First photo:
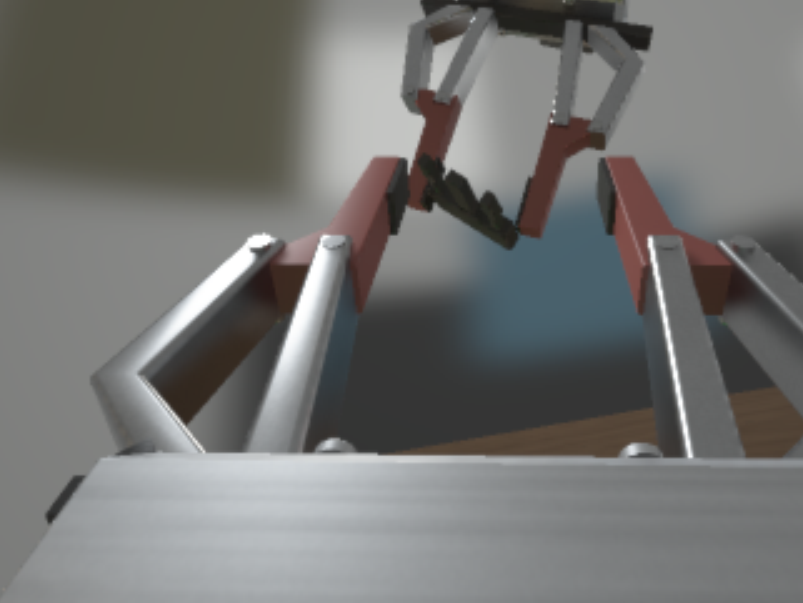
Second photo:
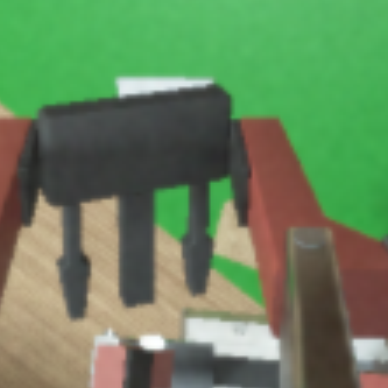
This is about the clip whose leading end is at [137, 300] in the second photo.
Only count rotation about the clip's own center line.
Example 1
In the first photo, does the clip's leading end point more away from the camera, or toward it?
Toward

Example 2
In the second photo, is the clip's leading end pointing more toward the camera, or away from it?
Away

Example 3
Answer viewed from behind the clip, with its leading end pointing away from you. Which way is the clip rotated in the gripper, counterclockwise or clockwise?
Counterclockwise
